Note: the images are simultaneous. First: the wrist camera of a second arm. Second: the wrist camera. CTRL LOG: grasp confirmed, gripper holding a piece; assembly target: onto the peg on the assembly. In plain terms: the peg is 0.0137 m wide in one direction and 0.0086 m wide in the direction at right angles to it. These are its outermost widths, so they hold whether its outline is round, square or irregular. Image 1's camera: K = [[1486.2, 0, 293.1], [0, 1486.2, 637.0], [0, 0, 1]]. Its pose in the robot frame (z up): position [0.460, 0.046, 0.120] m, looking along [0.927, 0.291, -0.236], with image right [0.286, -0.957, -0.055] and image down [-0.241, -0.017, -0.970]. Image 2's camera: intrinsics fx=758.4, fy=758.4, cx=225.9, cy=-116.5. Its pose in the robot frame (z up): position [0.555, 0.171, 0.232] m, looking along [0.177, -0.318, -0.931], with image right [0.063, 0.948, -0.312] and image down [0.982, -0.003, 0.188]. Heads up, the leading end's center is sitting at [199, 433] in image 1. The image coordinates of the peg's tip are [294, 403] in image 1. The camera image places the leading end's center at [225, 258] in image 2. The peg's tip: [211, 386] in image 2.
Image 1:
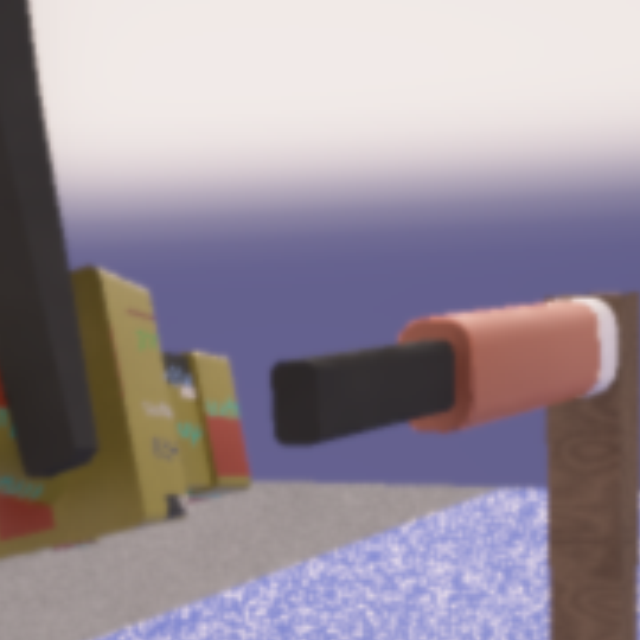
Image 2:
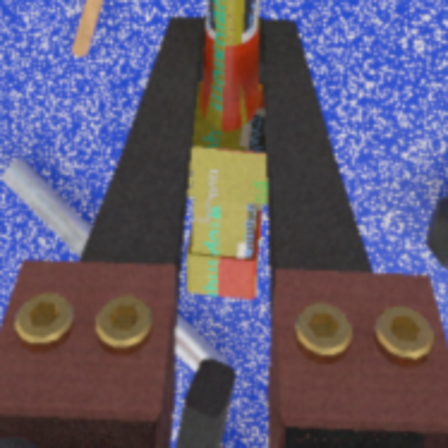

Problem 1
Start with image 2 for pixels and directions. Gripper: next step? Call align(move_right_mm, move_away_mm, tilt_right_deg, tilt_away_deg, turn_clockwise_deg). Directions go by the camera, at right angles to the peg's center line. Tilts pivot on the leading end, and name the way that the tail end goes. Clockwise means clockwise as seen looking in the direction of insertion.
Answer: align(2.2, -1.5, 7, 8, 13)
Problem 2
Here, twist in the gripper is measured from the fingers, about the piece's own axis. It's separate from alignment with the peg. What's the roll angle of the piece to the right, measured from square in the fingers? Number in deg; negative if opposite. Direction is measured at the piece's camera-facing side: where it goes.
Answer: -5
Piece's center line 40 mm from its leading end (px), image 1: [36, 419]
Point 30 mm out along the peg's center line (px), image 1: [189, 424]
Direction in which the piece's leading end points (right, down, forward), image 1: [0.42, -0.08, 0.90]
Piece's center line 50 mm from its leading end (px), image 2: [231, 54]
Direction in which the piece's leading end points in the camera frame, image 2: [-0.02, 0.93, 0.36]
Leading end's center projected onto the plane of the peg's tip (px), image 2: [202, 377]
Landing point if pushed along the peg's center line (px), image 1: [308, 410]
